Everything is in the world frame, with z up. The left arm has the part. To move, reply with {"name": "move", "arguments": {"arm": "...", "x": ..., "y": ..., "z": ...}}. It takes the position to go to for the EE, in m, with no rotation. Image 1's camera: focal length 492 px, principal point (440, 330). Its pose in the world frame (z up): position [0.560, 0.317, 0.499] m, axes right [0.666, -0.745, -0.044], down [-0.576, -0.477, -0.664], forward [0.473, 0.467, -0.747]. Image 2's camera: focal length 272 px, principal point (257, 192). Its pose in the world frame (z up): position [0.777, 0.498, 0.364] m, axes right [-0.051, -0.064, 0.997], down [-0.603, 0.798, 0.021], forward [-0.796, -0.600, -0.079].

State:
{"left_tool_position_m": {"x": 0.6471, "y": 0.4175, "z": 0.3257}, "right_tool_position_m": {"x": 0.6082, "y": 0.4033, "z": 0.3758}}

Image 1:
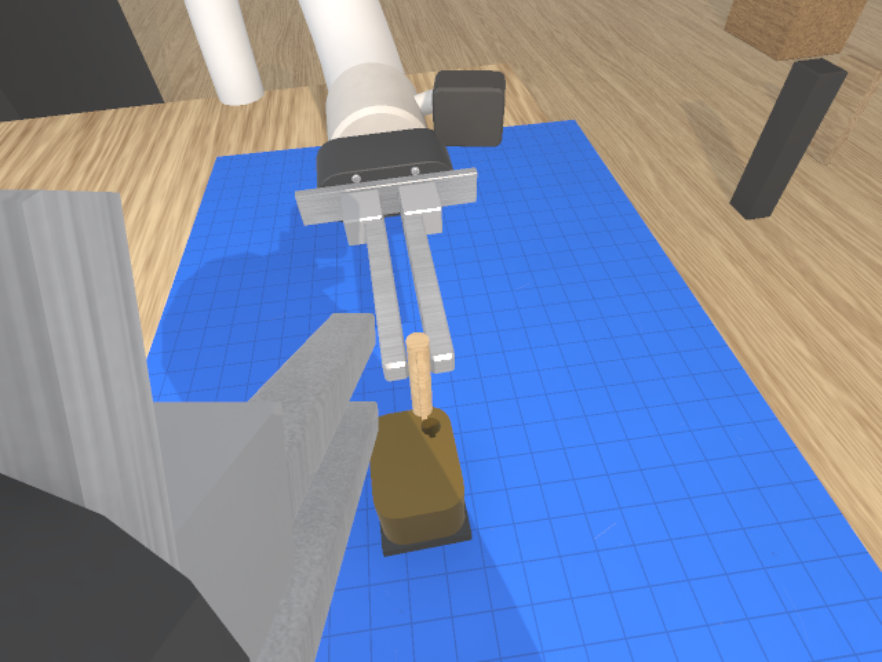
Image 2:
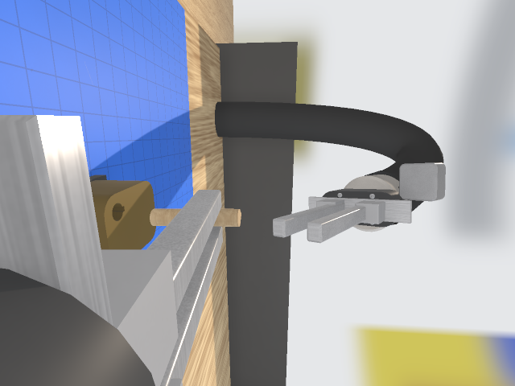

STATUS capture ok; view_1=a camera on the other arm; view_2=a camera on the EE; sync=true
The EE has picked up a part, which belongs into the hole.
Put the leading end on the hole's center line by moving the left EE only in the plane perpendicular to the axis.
{"name": "move", "arguments": {"arm": "left", "x": 0.6505, "y": 0.4167, "z": 0.3257}}
